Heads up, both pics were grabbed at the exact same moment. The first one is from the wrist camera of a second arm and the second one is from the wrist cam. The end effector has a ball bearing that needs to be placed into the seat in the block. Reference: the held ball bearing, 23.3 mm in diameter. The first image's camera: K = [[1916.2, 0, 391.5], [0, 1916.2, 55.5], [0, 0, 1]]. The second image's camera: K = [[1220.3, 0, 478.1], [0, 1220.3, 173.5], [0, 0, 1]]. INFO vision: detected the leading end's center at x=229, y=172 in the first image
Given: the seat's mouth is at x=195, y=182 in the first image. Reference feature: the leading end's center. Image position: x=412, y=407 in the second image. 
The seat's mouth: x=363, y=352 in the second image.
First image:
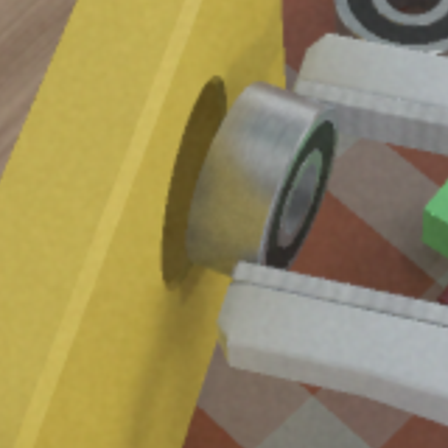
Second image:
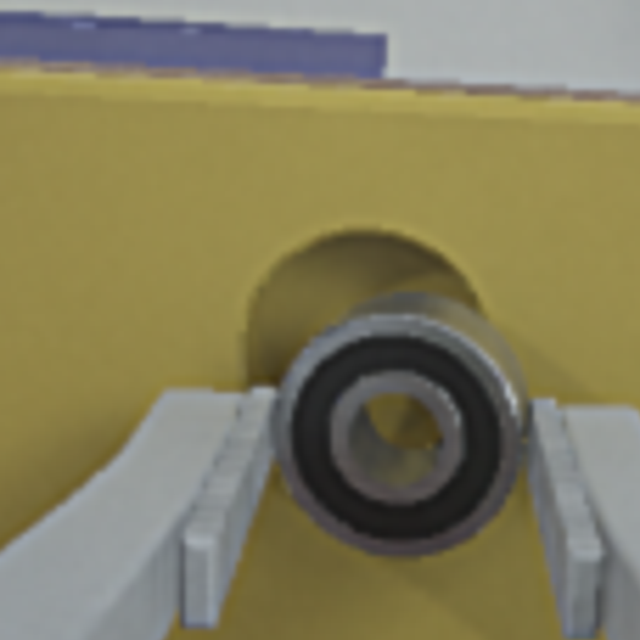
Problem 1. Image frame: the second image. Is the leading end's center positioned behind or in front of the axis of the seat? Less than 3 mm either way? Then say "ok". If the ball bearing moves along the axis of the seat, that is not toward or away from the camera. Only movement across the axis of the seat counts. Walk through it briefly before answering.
The second image: leading end at x=412, y=407, seat at x=363, y=352
The first image: leading end at x=229, y=172, seat at x=195, y=182
Let g be the gap along the axis, d the offset away from the second image's camera, and s the offset to the right in the second image
s ≈ 5.4 mm
In the second image it looks 4.4 mm out along the axis: 0.28 g + 0.96 d - 0.08 s = 4.4
In the first image it looks 3.8 mm out along the axis: 0.98 g + 0.18 d + 0.12 s = 3.8
Solving: g = 2.4 mm, d = 4.3 mm
Answer: Behind
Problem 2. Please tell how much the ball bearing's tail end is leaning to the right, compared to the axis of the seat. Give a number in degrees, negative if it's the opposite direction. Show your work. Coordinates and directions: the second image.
Leading end at x=412, y=407
10 mm back along its center line: x=393, y=441
If it were straight, that would be at x=411, y=442
The difference has a component of 17.5 px to the left
At about 11.0 px/mm, that's 17.5 / 11.0 = 1.6 mm
Its tail end leans asin(1.6 / 10) = 9° that way, so its leading end points to the right
Answer: -9
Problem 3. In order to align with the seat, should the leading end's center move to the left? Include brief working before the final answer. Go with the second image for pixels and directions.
Leading end at x=412, y=407, seat at x=363, y=352
Gap along the axis ≈ 2.4 mm
Pushed straight in, it lands at x=412, y=399
Its miss has a component of 53.3 px to the right
Scale that way ≈ 9.95 px/mm
Offset = 53.3 / 9.95 = 5.4 mm
Answer: Yes
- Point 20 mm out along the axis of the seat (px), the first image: x=361, y=218
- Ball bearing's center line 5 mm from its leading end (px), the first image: x=267, y=186
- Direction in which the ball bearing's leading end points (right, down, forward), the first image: [-0.92, -0.32, 0.21]
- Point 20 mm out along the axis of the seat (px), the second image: x=352, y=418
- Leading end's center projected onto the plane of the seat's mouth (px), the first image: x=210, y=168
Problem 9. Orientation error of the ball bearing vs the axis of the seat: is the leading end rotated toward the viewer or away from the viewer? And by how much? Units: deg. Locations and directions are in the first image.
Away, 5°
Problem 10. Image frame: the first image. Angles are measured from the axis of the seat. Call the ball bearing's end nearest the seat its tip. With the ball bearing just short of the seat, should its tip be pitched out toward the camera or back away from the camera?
Out toward the camera
